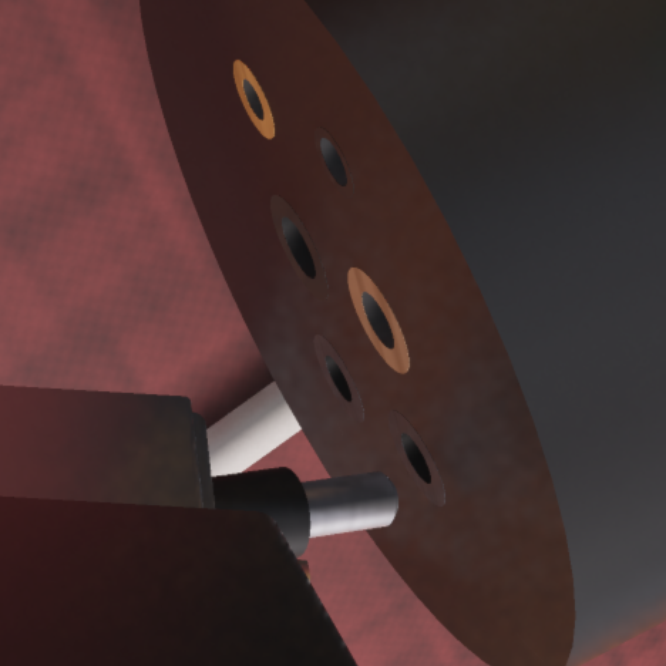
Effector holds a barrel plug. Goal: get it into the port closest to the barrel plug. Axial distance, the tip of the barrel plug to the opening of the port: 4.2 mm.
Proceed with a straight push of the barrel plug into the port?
Not yet. Tilt the barrel plug's rear end 16.7° down in the image and 17.6° away from the camera, pivoting on its tip. Move the barrel plug 2.2 mm up in the image and 0.6 mm towards the camera. Then guide it straight in.
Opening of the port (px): (416, 458)
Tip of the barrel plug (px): (388, 497)
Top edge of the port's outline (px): (402, 433)
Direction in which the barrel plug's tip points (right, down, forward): [0.94, -0.12, 0.31]
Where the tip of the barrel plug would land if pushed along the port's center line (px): (425, 478)
